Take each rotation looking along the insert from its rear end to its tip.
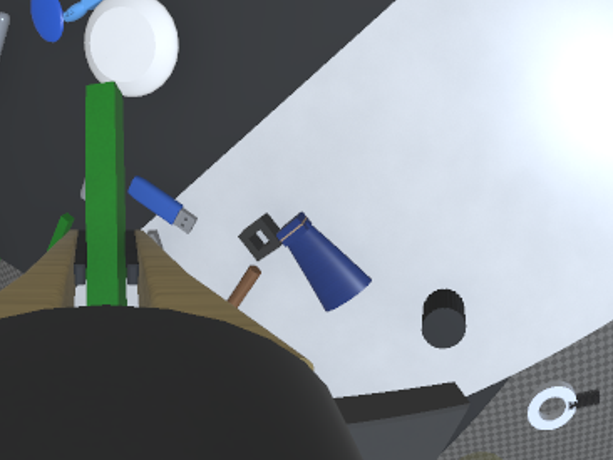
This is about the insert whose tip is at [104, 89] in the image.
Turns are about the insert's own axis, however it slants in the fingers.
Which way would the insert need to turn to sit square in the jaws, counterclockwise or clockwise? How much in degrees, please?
Clockwise, 18°
